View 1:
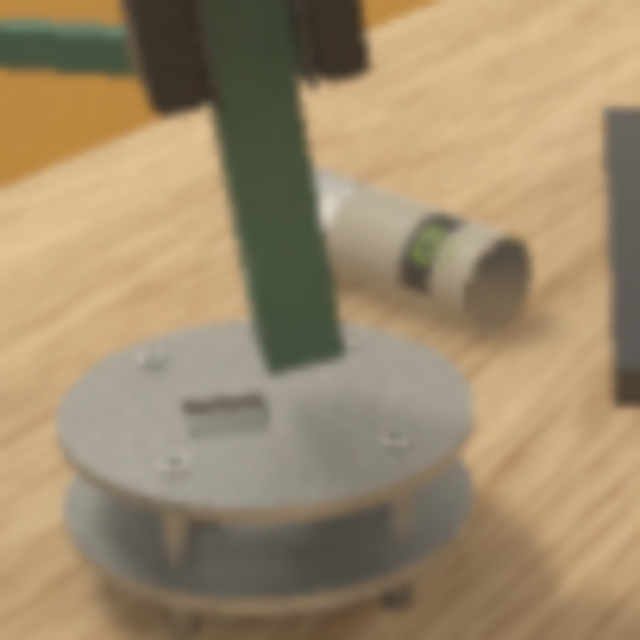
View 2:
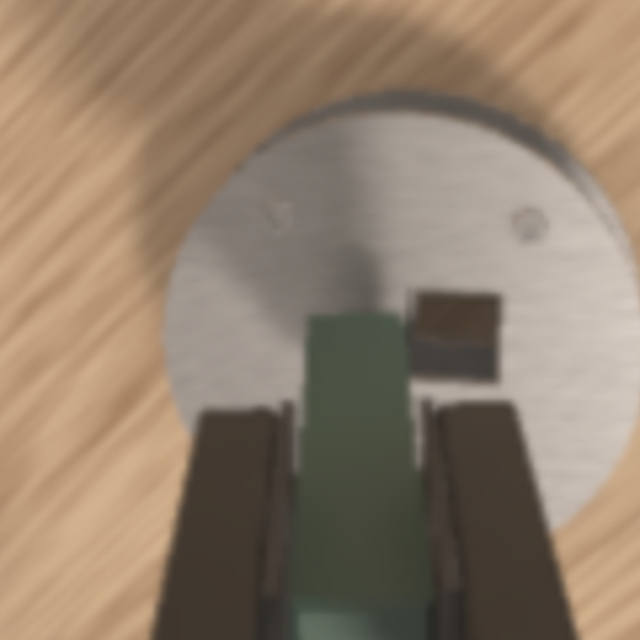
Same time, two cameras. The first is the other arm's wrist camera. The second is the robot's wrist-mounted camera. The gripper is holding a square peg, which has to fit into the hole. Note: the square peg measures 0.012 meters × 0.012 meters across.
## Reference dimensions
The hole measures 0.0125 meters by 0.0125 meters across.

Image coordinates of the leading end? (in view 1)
(300, 353)
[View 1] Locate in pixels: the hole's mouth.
(227, 414)
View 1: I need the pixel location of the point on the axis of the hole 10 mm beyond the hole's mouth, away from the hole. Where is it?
(224, 356)
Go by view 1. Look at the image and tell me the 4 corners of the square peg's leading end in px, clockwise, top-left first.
(261, 348), (326, 332), (341, 359), (273, 376)
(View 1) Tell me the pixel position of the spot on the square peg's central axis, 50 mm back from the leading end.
(243, 41)
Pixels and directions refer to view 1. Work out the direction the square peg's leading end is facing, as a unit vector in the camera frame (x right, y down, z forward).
[0.11, 0.90, 0.43]
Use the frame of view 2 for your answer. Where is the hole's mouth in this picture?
(451, 337)
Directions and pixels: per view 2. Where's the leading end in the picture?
(355, 355)
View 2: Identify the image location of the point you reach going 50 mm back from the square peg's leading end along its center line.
(360, 550)
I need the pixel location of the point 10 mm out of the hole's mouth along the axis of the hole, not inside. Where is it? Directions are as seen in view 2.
(446, 365)
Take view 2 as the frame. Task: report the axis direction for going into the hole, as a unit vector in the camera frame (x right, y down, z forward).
[0.12, -0.22, 0.97]
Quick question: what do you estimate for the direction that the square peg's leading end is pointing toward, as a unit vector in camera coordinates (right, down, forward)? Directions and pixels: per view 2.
[-0.01, -0.23, 0.97]
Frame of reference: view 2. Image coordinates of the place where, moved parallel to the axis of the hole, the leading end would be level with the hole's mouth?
(365, 330)
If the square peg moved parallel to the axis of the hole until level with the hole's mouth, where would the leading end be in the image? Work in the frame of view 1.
(302, 408)
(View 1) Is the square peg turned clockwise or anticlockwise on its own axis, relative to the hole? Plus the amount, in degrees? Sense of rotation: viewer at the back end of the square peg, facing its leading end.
anticlockwise, 2°
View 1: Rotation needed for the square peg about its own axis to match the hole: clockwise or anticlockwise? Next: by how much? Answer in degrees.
clockwise, 2°
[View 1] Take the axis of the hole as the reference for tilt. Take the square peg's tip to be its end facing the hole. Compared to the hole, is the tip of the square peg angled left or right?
Right.
